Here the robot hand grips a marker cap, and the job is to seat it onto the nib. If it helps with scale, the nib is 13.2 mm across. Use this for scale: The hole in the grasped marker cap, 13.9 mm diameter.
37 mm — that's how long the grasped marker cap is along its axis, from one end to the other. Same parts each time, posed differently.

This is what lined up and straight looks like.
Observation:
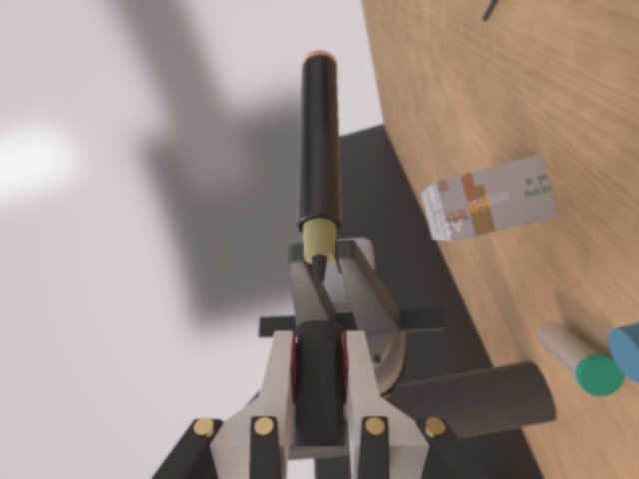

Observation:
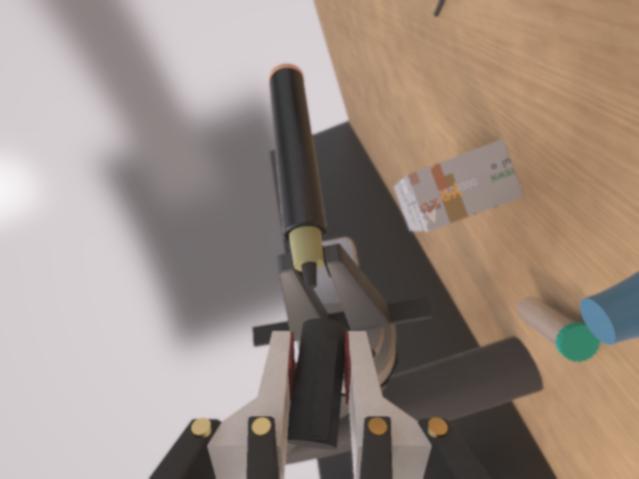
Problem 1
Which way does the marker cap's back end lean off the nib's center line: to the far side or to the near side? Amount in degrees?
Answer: 6 degrees to the near side
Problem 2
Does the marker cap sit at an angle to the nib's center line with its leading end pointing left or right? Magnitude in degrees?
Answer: 14 degrees right
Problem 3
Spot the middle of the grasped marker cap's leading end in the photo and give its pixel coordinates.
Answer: [324, 327]
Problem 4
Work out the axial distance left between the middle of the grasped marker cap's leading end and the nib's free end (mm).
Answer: 18.1

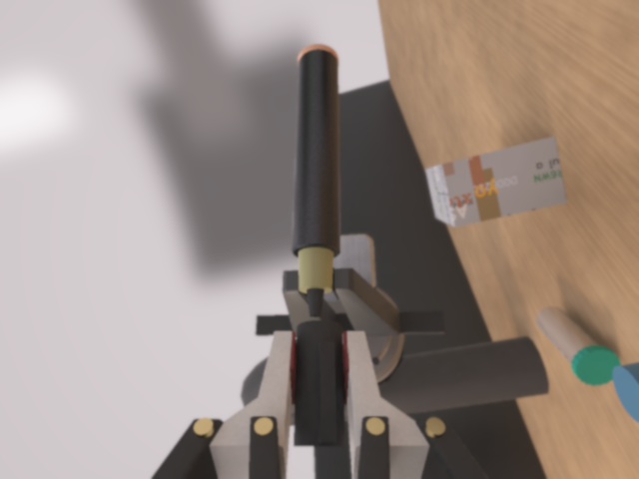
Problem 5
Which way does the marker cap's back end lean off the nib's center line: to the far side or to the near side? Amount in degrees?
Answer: 7 degrees to the near side
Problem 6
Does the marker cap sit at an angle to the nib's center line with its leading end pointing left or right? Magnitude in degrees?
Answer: 0 degrees
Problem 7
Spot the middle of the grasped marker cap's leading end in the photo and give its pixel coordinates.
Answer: [319, 326]
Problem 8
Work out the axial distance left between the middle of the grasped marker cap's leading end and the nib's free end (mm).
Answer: 3.6

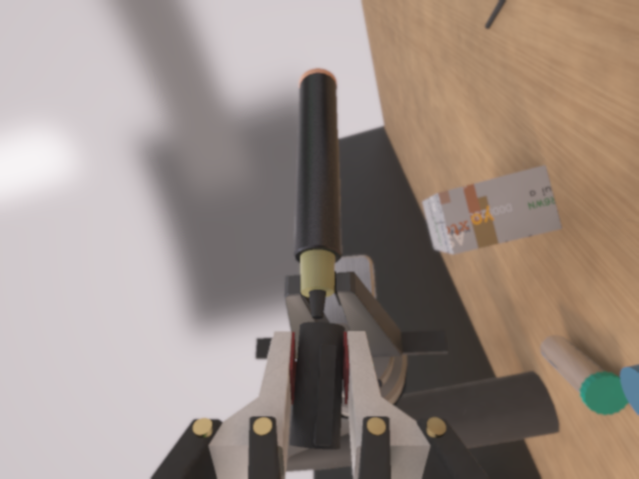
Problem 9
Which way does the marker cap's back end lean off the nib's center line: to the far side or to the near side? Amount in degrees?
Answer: 5 degrees to the far side
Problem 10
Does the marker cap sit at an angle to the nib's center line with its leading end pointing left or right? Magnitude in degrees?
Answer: 4 degrees right
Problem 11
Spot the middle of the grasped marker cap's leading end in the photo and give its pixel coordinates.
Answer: [322, 326]
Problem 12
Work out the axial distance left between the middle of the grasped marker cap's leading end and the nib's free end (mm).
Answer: 3.2

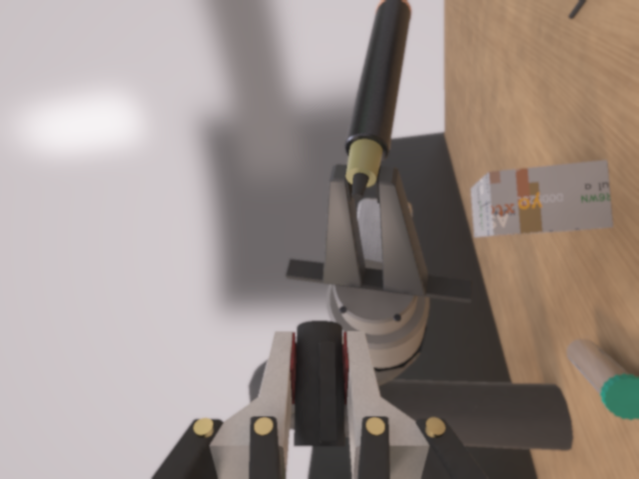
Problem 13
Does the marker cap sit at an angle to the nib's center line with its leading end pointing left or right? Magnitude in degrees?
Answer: 12 degrees left
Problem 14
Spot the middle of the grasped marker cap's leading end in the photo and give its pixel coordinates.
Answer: [319, 326]
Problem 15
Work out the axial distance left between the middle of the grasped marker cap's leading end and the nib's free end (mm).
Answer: 49.1

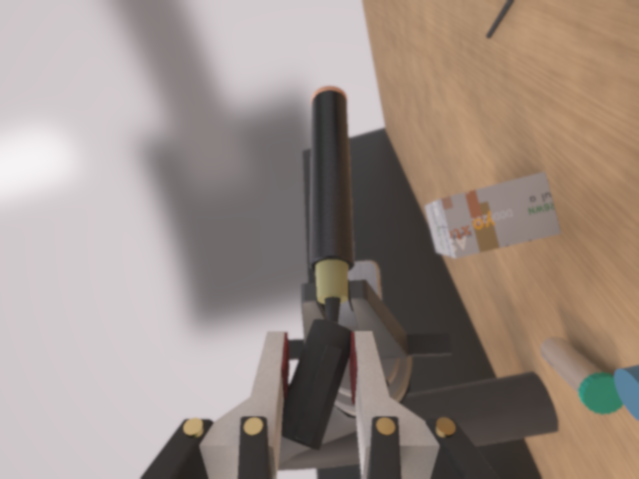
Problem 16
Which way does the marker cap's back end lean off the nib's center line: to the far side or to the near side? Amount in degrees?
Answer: 3 degrees to the far side
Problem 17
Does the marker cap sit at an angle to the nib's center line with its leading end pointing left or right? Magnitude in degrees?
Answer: 20 degrees right
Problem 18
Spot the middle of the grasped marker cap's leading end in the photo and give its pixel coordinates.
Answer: [334, 327]
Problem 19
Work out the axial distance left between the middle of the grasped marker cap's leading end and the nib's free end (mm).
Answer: 4.9

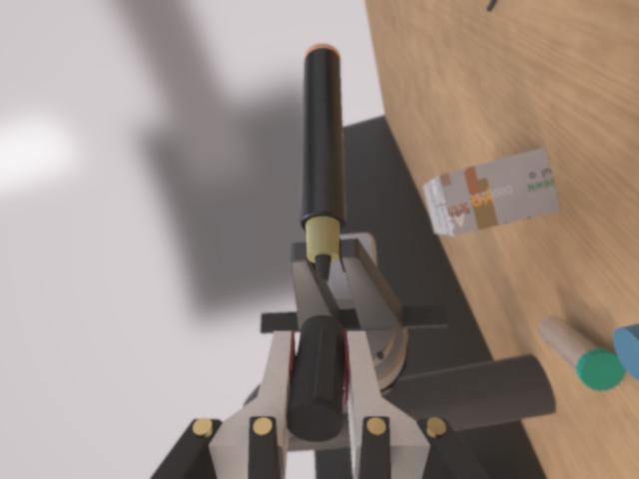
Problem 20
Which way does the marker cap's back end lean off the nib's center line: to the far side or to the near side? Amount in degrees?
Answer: 35 degrees to the near side
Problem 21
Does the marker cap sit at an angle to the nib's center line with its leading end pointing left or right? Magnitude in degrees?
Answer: 4 degrees right
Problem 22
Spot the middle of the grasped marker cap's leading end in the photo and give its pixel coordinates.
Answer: [322, 331]
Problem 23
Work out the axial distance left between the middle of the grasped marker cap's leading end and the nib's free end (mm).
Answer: 17.5

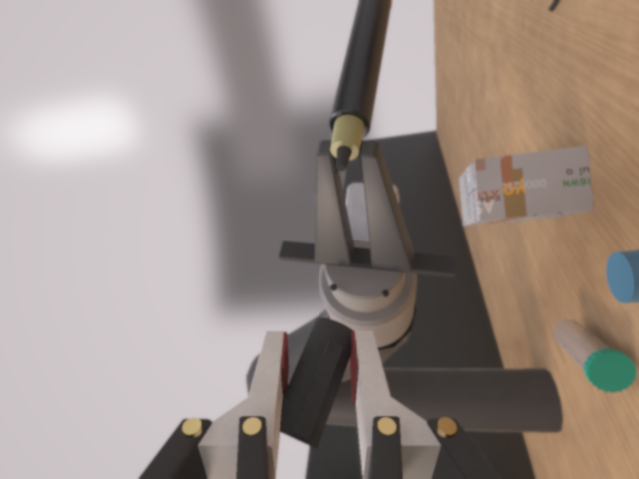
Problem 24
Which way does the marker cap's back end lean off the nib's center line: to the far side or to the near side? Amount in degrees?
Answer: 0 degrees
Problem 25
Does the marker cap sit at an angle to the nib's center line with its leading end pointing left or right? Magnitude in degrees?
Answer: 12 degrees right
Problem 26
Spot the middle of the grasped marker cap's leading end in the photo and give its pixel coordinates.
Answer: [336, 328]
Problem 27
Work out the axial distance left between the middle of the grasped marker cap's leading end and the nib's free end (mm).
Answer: 63.9
